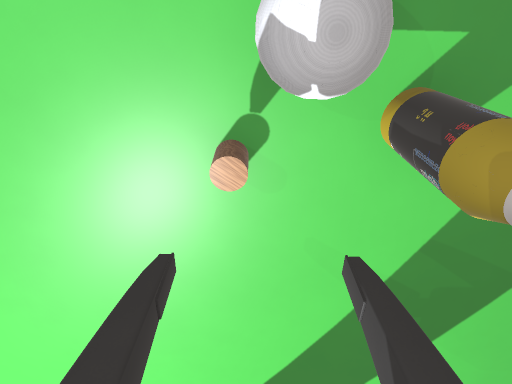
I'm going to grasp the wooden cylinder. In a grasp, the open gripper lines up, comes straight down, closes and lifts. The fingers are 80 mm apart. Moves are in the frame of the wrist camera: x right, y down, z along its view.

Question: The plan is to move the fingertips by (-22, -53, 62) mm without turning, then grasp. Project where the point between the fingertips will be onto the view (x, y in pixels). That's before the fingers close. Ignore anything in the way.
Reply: (225, 163)

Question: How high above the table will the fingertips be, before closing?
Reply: 13 mm

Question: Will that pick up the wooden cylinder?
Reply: Yes
